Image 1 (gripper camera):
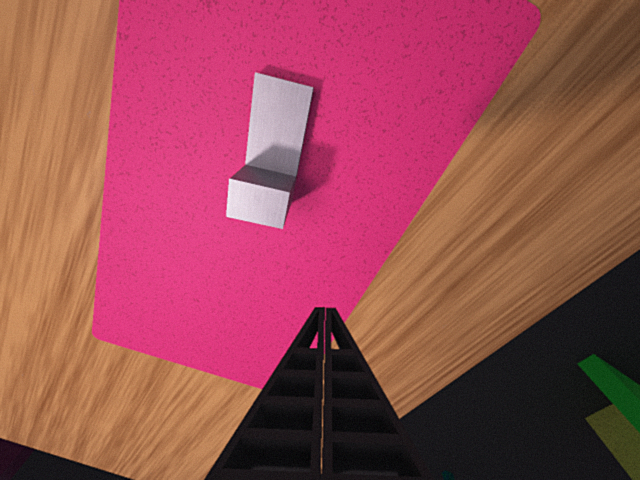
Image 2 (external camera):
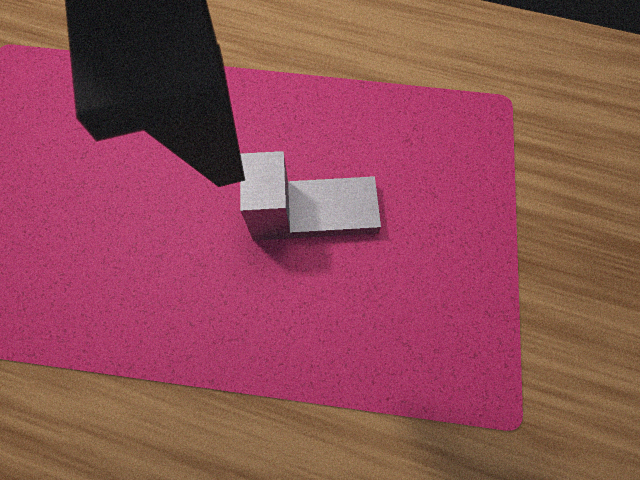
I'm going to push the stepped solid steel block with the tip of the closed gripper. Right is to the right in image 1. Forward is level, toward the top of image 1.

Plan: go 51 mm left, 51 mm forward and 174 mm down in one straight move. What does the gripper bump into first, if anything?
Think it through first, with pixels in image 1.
Path of the gripper's tip: (325, 317) to (268, 126)
Height above the table: 141 mm to -33 mm
After 99 mm, a finger hits the stepped solid steel block at (279, 190).
Answer: The stepped solid steel block
